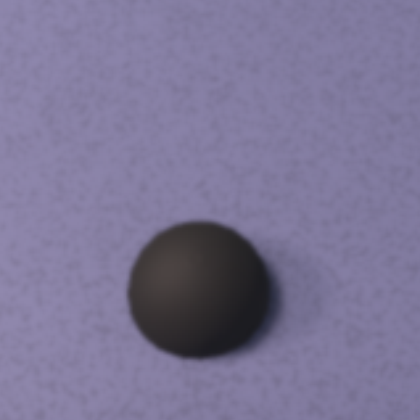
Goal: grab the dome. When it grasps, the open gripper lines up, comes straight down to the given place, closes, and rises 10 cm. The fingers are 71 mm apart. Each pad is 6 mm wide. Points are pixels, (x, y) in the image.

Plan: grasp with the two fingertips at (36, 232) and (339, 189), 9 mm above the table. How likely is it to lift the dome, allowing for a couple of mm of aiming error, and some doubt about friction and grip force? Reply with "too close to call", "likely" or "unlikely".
unlikely
